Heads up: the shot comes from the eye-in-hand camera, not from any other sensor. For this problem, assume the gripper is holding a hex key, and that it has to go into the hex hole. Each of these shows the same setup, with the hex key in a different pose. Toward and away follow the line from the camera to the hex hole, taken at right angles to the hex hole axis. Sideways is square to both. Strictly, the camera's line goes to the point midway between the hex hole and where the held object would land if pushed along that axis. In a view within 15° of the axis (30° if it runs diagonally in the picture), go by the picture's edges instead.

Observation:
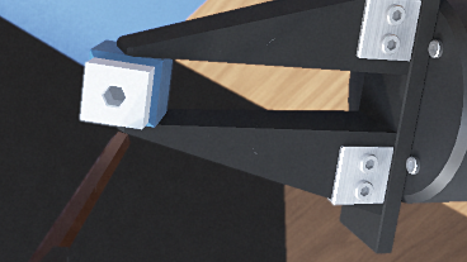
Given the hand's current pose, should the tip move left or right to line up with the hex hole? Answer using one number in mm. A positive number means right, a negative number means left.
-1.2

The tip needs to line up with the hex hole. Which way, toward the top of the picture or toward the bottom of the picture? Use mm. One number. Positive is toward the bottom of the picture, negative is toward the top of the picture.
-10.6

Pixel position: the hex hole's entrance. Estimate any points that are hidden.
(114, 96)

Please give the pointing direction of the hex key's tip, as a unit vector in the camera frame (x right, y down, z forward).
[-0.01, -0.24, 0.97]

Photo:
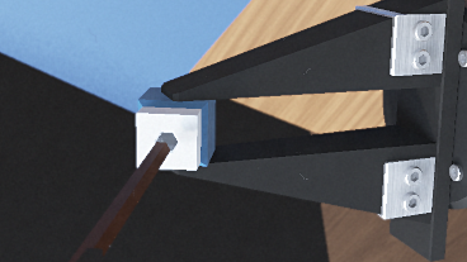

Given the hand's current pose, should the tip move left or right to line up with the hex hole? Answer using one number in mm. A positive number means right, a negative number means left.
0.0

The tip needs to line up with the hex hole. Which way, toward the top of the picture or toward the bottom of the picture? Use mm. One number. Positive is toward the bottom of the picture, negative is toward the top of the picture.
0.0

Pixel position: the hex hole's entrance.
(166, 141)

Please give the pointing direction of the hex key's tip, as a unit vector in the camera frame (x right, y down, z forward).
[0.04, -0.20, 0.98]

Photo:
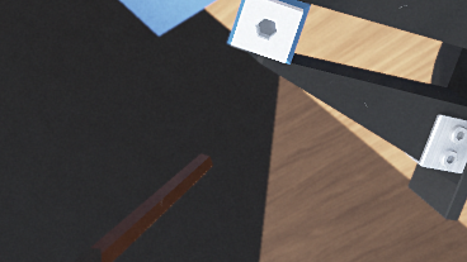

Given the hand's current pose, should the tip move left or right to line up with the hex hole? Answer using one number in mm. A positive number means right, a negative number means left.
+13.3

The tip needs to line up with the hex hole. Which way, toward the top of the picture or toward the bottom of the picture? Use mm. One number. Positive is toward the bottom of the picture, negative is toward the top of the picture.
-28.6

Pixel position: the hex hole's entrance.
(266, 28)

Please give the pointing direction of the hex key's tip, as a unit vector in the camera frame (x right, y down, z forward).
[0.19, -0.16, 0.97]

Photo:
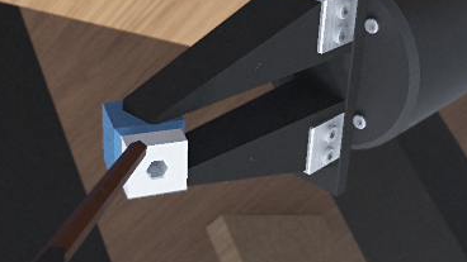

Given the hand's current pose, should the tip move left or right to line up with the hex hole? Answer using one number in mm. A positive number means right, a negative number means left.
+1.9

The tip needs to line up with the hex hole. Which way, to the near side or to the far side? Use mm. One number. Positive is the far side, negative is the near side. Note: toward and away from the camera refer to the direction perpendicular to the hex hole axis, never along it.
+8.7

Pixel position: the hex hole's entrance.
(157, 169)

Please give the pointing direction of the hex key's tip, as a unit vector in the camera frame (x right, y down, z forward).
[0.04, -0.20, 0.98]

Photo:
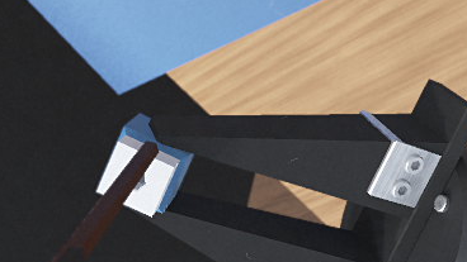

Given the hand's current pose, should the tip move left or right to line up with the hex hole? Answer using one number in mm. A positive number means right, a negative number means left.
-4.5

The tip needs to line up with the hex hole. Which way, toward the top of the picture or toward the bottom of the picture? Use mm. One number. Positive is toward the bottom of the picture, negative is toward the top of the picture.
+8.3

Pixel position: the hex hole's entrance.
(135, 179)

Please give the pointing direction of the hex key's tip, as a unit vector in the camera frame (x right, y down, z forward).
[0.04, -0.20, 0.98]

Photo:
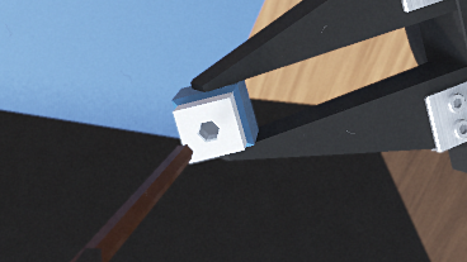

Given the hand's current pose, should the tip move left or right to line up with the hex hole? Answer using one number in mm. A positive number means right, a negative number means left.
+2.6

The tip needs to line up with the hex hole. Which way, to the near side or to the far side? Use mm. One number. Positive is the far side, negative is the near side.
-3.5

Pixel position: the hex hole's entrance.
(208, 130)

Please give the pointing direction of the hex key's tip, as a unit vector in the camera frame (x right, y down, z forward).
[0.12, -0.19, 0.97]

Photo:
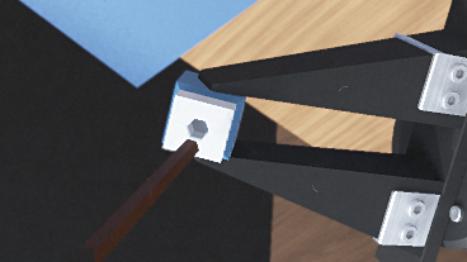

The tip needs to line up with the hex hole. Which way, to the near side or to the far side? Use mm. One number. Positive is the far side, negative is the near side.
-1.6

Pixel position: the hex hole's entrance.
(198, 129)

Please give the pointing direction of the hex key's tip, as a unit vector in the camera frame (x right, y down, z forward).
[0.15, -0.21, 0.96]

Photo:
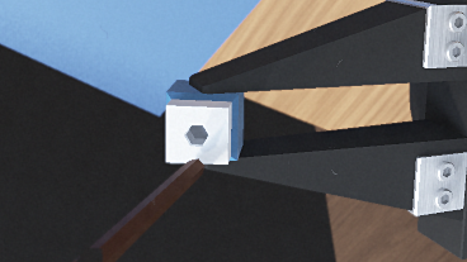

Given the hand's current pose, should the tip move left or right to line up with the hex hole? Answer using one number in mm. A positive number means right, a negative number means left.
-3.3

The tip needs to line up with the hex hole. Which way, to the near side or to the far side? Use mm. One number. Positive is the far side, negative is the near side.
-6.4

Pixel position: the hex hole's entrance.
(197, 135)

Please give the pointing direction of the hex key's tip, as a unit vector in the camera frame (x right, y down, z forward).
[0.15, -0.14, 0.98]
